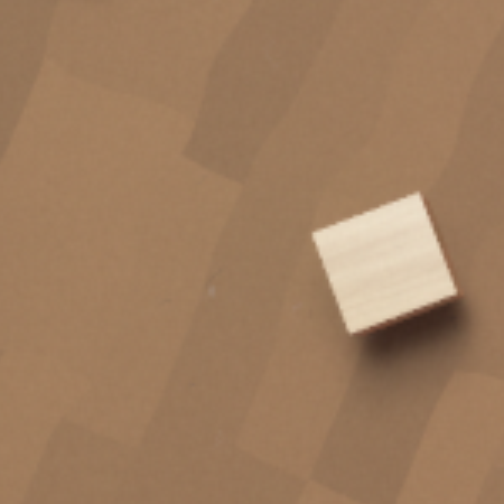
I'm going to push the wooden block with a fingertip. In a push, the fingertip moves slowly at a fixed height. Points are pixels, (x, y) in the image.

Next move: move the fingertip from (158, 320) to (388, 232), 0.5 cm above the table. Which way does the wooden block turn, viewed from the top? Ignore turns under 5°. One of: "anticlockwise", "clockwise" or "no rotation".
clockwise
